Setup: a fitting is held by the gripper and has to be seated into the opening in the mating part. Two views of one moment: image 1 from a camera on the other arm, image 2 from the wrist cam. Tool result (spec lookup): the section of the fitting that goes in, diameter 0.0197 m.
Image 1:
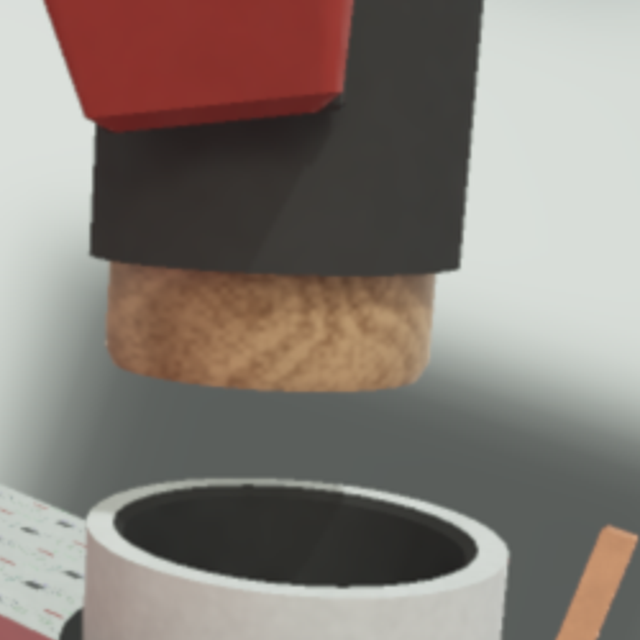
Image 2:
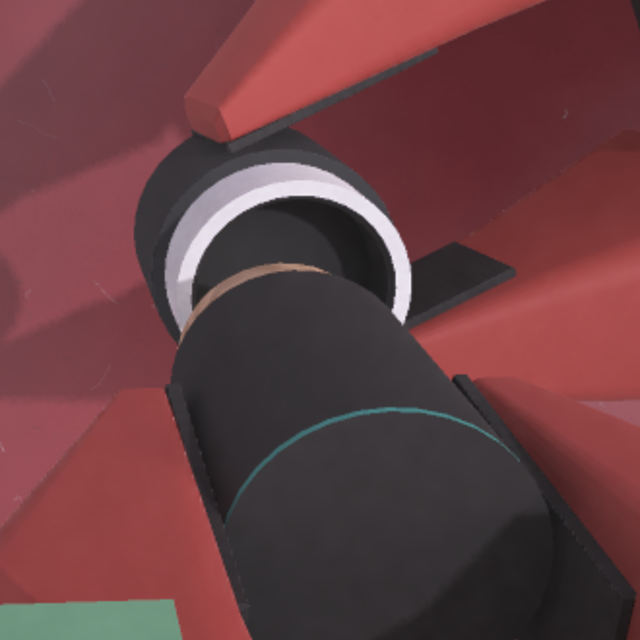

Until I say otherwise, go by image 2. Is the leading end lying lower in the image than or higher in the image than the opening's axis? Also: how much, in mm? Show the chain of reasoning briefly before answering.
Leading end at [276, 355], opening at [293, 294]
Gap along the axis ≈ 9.3 mm
Pushed straight in, it lands at [254, 320]
Its miss has a component of 26.1 px down in the image
Scale that way ≈ 8.9 px/mm
Offset = 26.1 / 8.9 = 2.9 mm
=> 2.9 mm lower

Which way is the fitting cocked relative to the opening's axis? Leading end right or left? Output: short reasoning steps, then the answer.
Leading end at [276, 355]
30 mm back along its center line: [363, 521]
If it were straight, that would be at [379, 520]
The difference has a component of 15.3 px left
At about 13.82 px/mm, that's 15.3 / 13.82 = 1.1 mm
Its rear end leans asin(1.1 / 30) = 2° that way, so its leading end points right
=> Right

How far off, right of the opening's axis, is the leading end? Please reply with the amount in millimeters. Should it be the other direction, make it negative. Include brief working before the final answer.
Leading end at [276, 355], opening at [293, 294]
Gap along the axis ≈ 9.3 mm
Pushed straight in, it lands at [254, 320]
Its miss has a component of 37.0 px left
Scale that way ≈ 9.43 px/mm
Offset = 37.0 / 9.43 = 3.9 mm
=> -3.9

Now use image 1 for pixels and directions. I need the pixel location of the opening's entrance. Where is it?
[289, 530]

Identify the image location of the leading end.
[261, 367]

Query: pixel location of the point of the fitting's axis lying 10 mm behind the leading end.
[272, 208]

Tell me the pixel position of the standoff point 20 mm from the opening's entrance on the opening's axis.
[311, 203]

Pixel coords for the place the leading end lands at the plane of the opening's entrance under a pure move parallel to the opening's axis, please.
[253, 508]

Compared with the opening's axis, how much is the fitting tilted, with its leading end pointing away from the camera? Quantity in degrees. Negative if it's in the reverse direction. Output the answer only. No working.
-2

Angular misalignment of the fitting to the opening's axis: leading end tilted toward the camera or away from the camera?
Toward

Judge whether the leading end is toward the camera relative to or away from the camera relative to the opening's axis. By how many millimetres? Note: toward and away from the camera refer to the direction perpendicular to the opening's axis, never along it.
4.3 mm away

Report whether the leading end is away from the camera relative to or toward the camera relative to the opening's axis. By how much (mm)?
4.3 mm away
